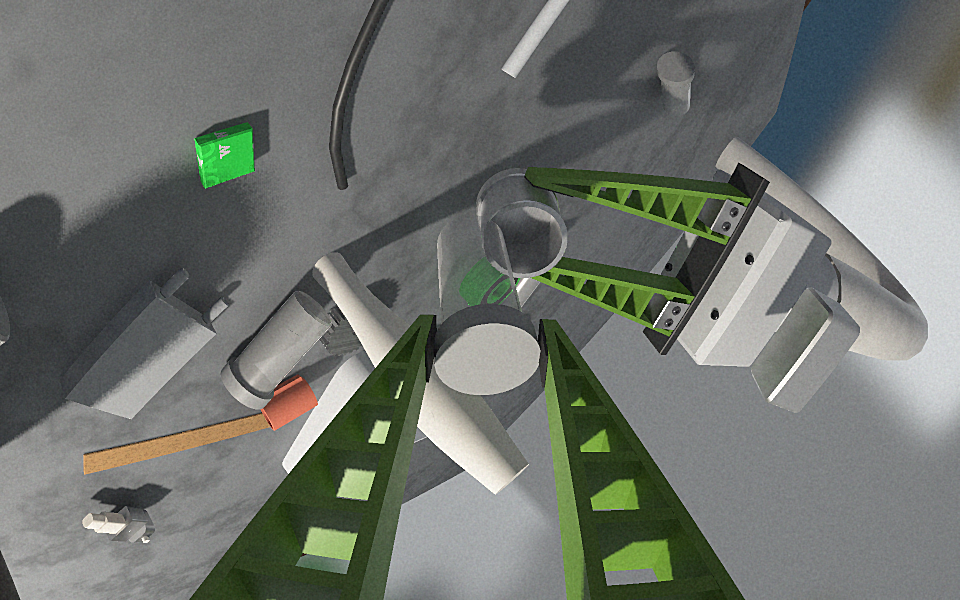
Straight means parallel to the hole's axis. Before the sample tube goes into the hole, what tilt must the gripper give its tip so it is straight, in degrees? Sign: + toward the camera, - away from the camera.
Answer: -9°

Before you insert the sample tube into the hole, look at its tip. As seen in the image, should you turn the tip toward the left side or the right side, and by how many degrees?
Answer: The right side, 3 degrees

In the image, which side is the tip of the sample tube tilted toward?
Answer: Left

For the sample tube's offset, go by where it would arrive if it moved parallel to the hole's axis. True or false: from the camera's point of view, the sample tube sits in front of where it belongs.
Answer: True

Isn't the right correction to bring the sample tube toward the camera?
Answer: No

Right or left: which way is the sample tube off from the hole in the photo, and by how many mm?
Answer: Left, 19.1 mm

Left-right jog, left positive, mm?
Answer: -19.1 mm

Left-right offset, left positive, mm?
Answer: 19.1 mm
